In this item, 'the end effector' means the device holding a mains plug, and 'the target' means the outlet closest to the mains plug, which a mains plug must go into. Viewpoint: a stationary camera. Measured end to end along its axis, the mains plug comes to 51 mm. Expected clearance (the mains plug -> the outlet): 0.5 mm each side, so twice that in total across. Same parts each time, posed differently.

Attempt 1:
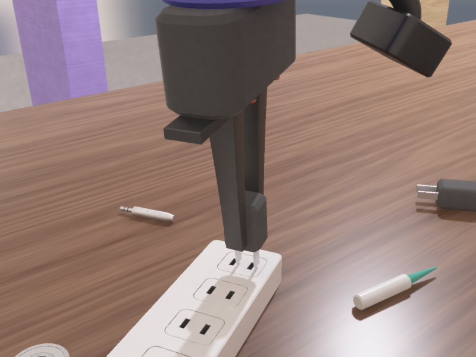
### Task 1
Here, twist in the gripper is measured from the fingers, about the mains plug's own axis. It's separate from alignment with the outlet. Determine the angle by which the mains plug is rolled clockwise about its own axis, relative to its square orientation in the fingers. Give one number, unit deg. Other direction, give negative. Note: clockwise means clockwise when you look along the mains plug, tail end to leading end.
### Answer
0

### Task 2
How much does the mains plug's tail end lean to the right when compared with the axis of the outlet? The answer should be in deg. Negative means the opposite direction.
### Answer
-2

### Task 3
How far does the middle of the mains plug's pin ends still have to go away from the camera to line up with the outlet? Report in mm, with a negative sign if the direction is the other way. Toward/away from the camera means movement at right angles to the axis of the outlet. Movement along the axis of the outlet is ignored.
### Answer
2.0

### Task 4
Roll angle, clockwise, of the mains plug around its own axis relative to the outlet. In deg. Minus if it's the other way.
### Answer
0

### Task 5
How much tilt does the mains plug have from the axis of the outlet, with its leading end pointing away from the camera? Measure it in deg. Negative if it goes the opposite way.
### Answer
5

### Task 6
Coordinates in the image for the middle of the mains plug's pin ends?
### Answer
(247, 263)

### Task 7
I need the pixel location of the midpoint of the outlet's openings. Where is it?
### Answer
(242, 263)

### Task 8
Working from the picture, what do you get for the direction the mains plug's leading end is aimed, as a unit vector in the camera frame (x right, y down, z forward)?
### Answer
[0.05, 0.86, 0.50]

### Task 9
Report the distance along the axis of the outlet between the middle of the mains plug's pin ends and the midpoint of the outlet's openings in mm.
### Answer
1.7 mm

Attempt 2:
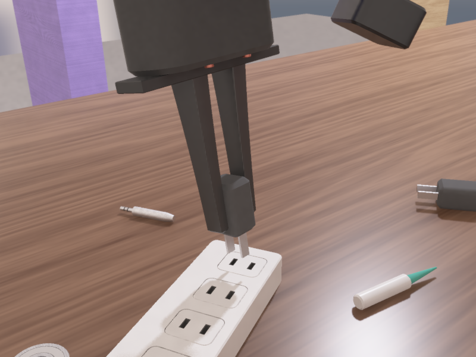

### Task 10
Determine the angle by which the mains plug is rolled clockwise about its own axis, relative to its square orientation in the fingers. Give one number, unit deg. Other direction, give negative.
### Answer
7

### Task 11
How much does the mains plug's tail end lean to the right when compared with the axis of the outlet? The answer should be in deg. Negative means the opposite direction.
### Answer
-7

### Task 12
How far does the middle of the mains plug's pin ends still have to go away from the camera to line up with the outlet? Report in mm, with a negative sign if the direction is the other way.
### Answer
4.8

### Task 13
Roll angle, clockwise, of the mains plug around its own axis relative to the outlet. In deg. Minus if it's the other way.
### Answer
19

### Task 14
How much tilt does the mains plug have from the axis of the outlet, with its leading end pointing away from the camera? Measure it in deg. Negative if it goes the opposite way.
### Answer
-7

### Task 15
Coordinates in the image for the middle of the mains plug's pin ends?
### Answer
(238, 254)

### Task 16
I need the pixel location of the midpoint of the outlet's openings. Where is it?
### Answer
(242, 263)

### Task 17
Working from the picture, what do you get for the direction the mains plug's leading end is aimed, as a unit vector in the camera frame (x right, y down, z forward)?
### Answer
[0.14, 0.94, 0.31]

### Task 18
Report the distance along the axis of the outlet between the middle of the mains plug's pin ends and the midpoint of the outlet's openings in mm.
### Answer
10.9 mm

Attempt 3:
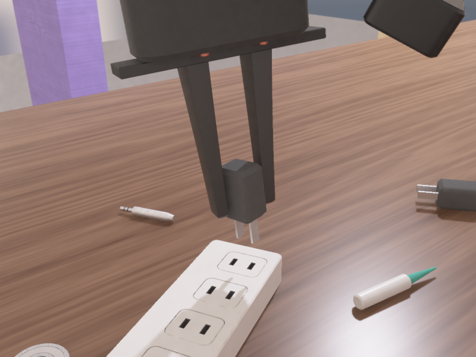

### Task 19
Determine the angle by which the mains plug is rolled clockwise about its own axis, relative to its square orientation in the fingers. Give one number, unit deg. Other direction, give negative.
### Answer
-22

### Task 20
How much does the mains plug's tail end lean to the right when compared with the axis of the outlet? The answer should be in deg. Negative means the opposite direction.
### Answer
-6

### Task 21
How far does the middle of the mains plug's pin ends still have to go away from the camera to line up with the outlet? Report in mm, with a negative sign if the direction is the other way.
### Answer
1.7

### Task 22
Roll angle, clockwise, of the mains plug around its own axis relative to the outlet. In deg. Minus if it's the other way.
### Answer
19

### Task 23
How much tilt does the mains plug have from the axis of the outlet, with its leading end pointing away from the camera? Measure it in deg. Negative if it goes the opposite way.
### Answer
-2

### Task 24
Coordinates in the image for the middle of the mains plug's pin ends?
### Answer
(248, 239)

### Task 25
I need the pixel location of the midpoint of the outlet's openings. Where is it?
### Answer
(242, 263)

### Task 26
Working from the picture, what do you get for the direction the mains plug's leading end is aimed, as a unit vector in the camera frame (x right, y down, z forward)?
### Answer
[0.12, 0.91, 0.39]

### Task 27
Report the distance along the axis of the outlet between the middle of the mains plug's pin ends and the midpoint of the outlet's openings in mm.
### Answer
20.0 mm

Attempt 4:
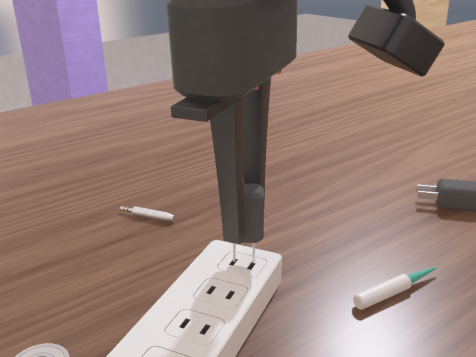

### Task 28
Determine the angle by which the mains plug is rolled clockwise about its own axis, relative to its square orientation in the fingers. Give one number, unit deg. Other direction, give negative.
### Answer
-25

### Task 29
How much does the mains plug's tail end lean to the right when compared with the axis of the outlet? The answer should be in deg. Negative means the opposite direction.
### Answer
2

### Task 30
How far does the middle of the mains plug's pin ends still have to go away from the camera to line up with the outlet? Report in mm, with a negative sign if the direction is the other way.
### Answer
-2.0

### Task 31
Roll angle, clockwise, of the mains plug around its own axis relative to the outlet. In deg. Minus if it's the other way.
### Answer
-25

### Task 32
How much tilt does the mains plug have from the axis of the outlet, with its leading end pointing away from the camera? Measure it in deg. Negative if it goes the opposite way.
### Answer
-3

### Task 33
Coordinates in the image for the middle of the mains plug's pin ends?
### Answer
(243, 259)

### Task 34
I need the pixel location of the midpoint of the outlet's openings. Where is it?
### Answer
(242, 263)

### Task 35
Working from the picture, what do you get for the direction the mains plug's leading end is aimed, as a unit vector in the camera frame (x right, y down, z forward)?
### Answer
[-0.01, 0.93, 0.37]

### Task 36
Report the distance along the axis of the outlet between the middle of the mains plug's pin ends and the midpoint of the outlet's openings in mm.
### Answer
2.1 mm

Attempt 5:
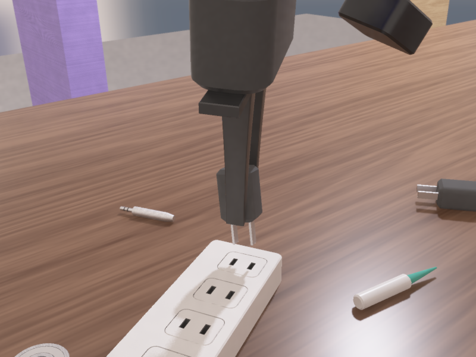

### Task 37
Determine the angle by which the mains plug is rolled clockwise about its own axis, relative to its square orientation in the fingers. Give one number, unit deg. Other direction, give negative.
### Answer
7

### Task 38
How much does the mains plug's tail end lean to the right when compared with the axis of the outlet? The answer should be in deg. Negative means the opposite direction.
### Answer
-4

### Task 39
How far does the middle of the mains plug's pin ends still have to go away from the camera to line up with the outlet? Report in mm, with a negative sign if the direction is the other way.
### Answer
-4.6

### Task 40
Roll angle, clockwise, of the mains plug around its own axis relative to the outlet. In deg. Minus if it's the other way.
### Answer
-2

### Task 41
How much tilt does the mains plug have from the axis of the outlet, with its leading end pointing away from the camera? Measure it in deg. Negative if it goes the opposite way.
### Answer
-14

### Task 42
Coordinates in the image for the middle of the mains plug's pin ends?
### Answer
(244, 243)

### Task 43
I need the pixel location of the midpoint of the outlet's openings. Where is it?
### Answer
(242, 263)

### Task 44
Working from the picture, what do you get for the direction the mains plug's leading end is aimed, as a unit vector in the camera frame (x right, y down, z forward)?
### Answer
[0.10, 0.98, 0.18]

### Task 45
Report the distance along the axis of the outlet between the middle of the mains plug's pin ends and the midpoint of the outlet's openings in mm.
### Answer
12.6 mm

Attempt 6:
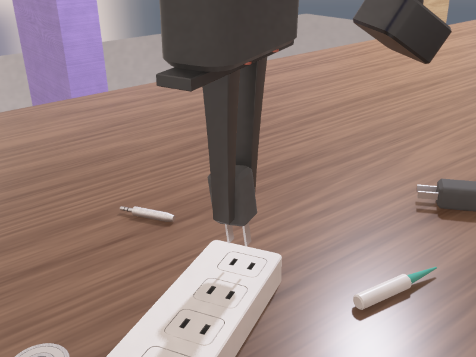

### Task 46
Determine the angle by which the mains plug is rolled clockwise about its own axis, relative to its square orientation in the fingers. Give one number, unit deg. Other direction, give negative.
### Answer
0

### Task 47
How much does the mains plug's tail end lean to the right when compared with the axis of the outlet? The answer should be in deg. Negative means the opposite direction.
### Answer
-6

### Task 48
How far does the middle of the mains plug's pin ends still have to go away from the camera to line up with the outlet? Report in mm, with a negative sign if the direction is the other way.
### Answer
-0.7

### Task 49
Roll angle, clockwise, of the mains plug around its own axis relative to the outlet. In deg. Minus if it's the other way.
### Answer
4

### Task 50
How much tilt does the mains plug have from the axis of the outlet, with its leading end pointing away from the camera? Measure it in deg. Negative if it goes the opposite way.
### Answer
-3

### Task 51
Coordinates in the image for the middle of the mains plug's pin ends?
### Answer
(239, 242)

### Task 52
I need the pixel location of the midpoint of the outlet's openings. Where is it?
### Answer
(242, 263)

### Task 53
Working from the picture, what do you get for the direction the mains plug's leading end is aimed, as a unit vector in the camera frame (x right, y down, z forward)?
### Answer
[0.12, 0.92, 0.38]

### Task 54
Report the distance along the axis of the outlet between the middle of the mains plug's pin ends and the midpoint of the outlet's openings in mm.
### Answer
16.0 mm

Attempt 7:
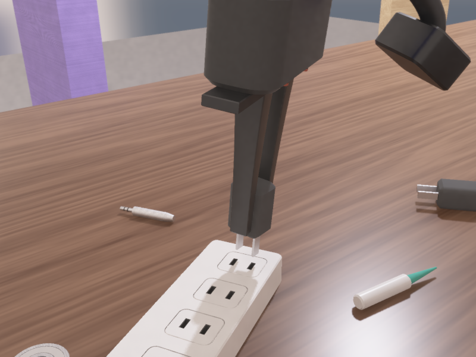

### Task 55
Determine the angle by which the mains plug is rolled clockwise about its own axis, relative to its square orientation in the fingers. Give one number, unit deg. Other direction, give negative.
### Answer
12

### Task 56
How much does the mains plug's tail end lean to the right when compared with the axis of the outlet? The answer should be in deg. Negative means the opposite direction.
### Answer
5

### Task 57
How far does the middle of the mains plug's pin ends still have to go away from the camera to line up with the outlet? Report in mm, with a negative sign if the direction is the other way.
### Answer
-4.1

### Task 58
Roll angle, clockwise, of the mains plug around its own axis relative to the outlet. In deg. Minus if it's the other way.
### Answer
12

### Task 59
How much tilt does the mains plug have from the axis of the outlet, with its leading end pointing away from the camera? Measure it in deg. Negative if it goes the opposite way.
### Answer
0

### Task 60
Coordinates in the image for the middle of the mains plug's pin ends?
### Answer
(246, 251)

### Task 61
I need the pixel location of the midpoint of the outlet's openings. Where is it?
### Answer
(242, 263)

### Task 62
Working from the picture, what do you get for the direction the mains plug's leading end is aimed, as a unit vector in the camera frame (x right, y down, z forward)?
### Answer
[-0.07, 0.91, 0.42]

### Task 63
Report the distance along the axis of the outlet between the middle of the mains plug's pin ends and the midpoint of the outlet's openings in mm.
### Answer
6.8 mm

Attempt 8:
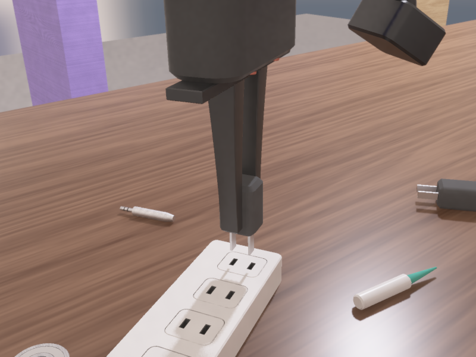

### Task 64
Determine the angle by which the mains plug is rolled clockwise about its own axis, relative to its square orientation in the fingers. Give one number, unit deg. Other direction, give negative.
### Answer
0

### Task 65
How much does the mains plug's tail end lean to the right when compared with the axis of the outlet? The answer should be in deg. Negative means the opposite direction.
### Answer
0

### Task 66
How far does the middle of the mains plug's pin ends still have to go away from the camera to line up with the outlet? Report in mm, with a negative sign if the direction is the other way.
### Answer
0.0

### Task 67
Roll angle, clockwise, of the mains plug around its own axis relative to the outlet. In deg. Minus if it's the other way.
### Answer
0

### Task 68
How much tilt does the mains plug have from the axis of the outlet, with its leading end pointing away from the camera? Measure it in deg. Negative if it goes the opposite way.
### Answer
0

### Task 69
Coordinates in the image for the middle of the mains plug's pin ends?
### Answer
(242, 250)

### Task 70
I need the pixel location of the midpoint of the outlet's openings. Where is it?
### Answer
(242, 263)

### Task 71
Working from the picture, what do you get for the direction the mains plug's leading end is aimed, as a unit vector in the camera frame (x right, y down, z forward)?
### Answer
[0.02, 0.91, 0.42]

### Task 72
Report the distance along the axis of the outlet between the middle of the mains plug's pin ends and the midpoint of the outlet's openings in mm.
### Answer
10.3 mm
